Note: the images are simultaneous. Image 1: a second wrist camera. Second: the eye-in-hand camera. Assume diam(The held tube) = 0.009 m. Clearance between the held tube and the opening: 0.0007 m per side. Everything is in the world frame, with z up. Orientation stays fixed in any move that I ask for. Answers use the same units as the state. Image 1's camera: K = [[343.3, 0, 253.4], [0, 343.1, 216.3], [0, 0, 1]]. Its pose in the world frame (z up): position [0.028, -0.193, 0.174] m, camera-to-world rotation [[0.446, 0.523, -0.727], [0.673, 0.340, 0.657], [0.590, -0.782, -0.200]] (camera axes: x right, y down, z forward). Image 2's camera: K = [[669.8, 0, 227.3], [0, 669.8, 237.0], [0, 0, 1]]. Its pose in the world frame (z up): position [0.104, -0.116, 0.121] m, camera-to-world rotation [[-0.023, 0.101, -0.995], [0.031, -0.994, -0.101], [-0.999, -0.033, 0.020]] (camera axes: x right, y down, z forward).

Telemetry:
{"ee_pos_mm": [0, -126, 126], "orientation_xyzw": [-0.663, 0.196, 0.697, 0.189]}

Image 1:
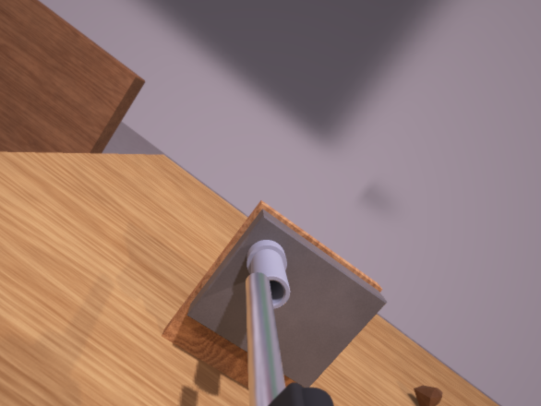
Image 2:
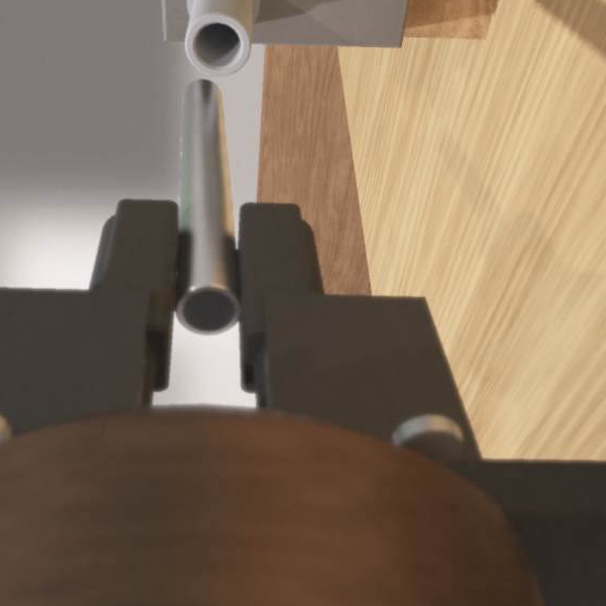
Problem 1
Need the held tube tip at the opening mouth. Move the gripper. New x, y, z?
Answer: [-1, -114, 123]
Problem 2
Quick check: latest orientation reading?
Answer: [-0.663, 0.196, 0.697, 0.189]
